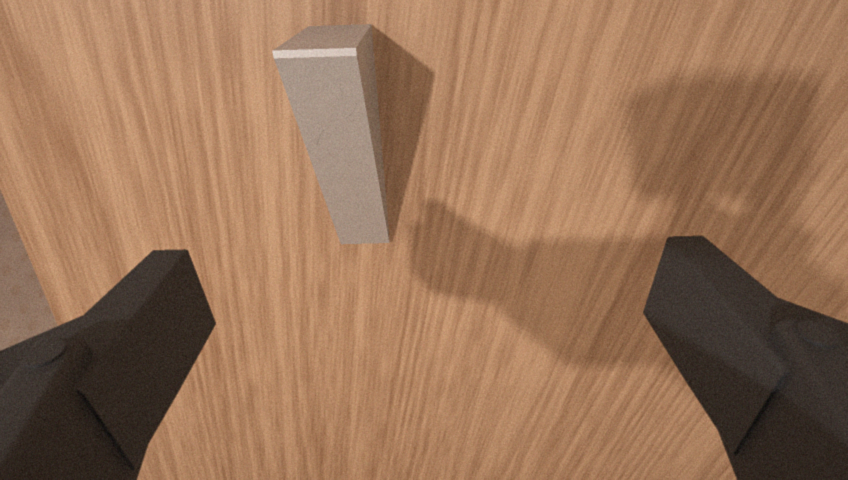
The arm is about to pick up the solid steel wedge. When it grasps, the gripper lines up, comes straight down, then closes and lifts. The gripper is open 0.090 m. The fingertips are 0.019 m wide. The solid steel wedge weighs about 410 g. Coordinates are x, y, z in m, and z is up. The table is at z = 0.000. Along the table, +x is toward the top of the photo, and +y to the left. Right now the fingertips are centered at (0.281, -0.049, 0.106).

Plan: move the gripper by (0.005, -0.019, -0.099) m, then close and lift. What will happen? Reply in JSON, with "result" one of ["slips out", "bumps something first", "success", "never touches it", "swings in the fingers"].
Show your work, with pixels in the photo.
Open fingertips: (356, 113) and (592, 107)
Their height above the table: 0.007 m
Way in: a finger hits the solid steel wedge at (321, 113).
Answer: {"result": "bumps something first"}
